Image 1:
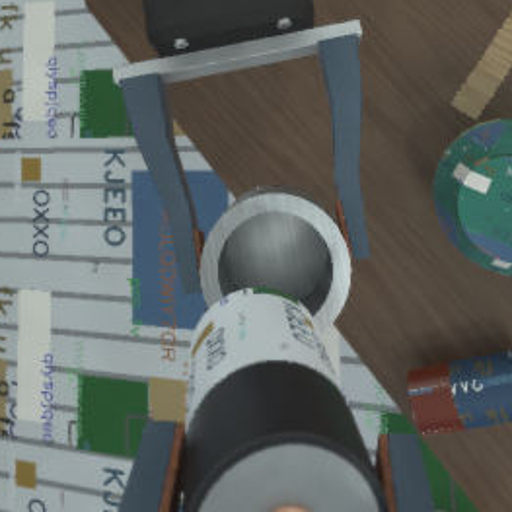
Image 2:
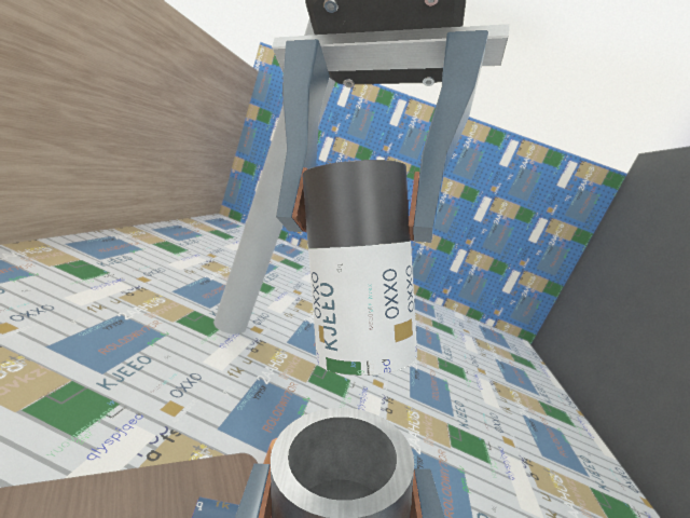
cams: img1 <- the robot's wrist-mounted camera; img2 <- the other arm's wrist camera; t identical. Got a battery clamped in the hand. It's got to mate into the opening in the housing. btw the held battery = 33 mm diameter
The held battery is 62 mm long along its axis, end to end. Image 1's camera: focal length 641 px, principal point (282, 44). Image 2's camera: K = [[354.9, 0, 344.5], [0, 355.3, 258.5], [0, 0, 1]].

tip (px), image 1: (255, 353)
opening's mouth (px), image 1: (275, 270)
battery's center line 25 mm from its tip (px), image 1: (265, 409)
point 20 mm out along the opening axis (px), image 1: (274, 286)
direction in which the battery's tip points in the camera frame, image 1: [-0.12, 0.00, 0.99]
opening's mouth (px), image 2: (342, 452)
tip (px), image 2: (366, 356)
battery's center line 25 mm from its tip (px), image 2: (361, 281)
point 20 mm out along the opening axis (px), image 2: (344, 395)
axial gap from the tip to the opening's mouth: 25.9 mm
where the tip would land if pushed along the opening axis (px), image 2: (363, 424)
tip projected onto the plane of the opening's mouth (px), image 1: (259, 322)

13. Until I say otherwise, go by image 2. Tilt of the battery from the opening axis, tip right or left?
right

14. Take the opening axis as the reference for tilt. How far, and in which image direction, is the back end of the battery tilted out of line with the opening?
6° to the left

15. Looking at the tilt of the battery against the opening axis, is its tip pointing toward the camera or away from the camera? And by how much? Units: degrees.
9° toward

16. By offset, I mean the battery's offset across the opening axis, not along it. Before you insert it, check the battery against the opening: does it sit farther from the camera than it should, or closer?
Farther

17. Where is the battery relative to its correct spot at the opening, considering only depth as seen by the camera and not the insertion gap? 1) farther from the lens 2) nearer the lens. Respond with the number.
1

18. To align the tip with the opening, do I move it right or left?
left

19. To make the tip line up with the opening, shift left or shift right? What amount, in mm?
6.7 mm left

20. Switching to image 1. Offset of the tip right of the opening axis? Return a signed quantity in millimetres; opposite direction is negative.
-4.5
